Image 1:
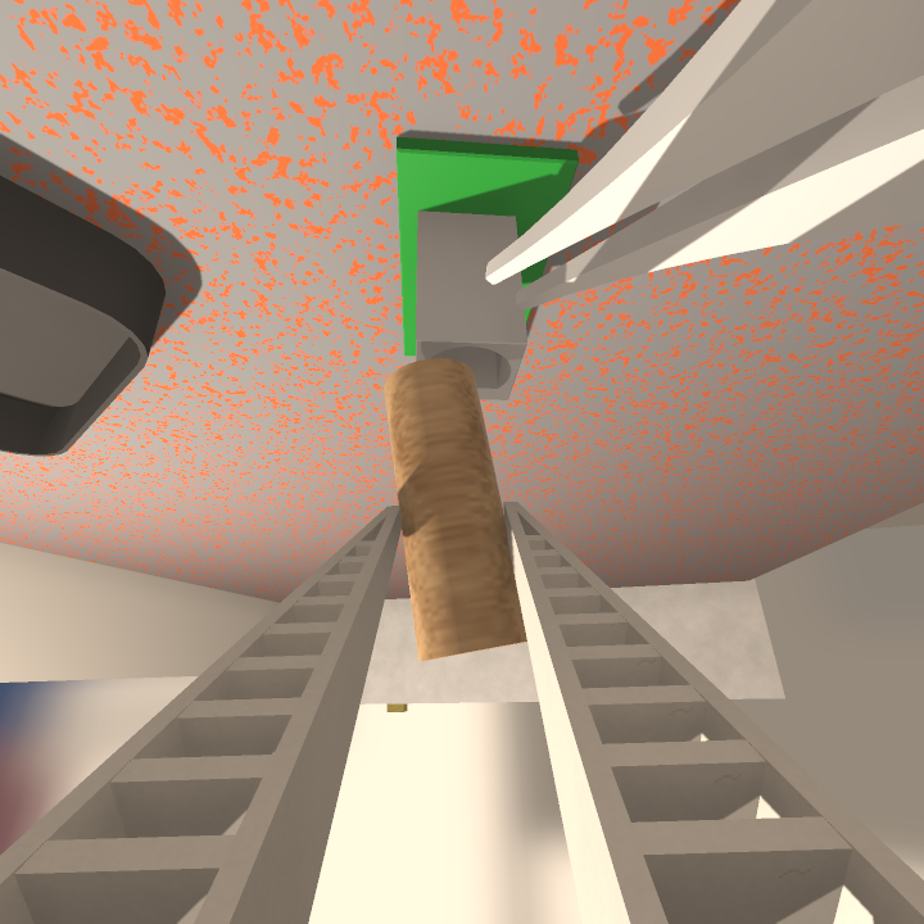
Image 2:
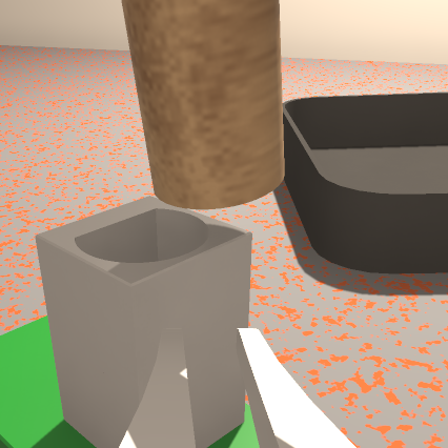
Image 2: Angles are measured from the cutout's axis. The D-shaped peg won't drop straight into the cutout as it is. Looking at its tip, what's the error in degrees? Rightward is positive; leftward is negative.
+6°

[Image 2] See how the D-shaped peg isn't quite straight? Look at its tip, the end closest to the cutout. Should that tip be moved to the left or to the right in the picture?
Left

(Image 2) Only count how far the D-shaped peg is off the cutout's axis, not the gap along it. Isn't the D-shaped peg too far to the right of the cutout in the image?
Yes

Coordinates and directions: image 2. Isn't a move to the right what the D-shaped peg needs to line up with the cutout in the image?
No

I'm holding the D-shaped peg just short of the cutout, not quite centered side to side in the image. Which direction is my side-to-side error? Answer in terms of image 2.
Rightward.

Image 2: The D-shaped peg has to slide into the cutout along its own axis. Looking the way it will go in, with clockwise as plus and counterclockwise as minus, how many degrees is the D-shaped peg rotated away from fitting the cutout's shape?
-6°

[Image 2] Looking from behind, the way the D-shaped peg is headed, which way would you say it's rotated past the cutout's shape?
Counterclockwise.

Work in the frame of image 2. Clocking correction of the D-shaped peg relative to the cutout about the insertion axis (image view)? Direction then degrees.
CW 6 deg

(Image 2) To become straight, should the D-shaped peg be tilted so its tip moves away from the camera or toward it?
It should be tilted so its tip moves toward the camera.

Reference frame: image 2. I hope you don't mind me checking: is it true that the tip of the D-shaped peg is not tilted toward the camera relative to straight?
Yes

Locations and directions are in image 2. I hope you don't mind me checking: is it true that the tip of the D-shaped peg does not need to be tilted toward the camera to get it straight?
No
